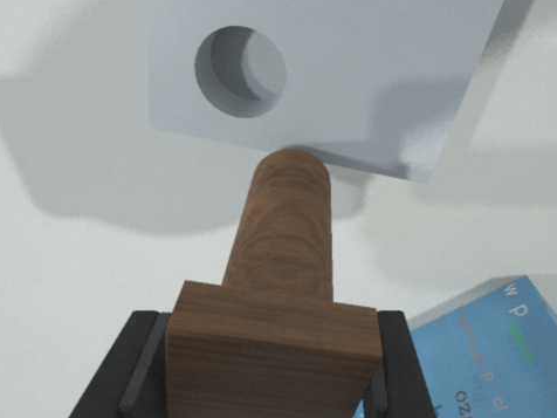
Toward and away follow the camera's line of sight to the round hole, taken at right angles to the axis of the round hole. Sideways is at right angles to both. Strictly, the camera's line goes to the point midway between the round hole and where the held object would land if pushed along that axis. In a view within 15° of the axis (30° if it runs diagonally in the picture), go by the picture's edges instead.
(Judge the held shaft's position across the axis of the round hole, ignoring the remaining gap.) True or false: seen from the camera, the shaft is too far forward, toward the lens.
False

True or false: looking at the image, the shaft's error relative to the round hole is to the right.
True

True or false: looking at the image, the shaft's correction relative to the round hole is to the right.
False

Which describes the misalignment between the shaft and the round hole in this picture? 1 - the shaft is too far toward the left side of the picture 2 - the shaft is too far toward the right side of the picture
2

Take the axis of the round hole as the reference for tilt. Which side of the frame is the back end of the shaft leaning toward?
Right

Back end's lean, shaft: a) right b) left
a

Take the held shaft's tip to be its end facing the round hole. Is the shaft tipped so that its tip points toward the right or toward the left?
Its tip points toward the left.
